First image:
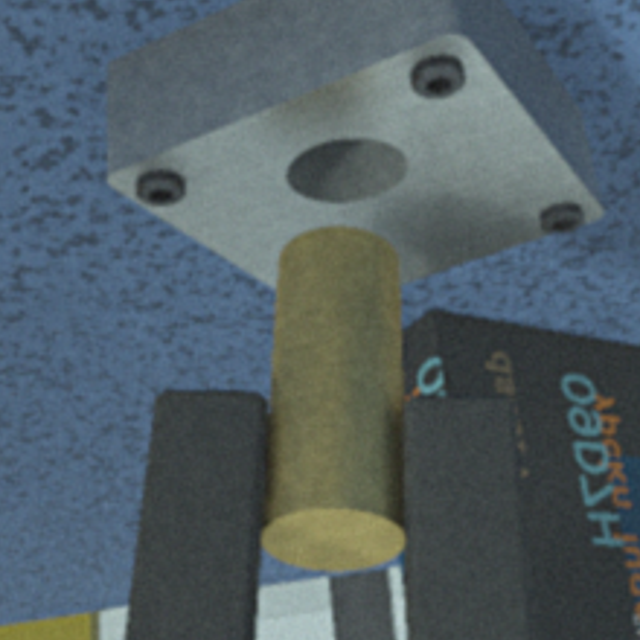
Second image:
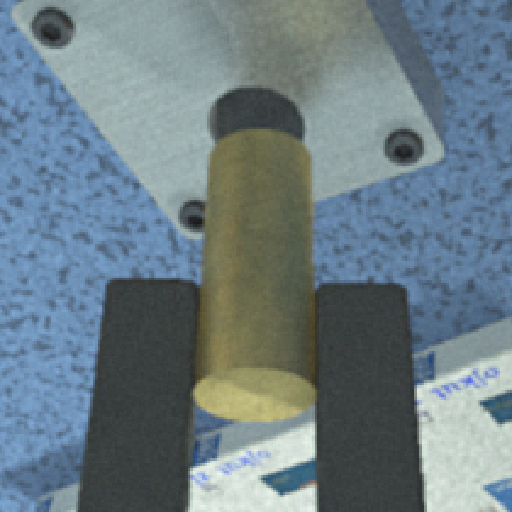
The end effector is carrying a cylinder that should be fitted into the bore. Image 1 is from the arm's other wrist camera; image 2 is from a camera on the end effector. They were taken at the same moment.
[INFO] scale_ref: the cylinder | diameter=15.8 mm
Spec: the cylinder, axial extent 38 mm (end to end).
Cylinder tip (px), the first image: (339, 265)
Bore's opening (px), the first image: (347, 171)
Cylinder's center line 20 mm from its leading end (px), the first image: (336, 397)
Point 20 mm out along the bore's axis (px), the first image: (363, 309)
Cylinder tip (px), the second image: (260, 162)
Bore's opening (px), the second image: (256, 126)
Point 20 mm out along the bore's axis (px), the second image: (238, 209)
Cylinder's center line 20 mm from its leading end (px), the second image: (257, 274)
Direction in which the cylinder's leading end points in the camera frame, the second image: [0.00, -0.80, 0.60]
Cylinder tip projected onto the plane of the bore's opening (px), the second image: (270, 114)
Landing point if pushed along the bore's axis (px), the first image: (330, 184)
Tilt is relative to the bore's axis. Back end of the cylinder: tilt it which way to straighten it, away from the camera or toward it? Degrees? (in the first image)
Away from the camera, 12°
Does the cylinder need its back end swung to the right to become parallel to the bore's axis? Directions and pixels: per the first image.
Yes
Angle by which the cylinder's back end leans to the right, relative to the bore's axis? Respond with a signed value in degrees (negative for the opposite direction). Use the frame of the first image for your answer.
-6
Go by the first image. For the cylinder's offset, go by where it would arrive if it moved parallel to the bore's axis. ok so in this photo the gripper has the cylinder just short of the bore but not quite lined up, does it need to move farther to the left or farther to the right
farther to the right
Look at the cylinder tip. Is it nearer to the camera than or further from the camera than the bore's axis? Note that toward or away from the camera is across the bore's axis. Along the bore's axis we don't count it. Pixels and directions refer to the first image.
Further
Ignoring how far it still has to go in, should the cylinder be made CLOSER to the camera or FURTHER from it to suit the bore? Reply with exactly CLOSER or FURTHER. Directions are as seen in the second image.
FURTHER
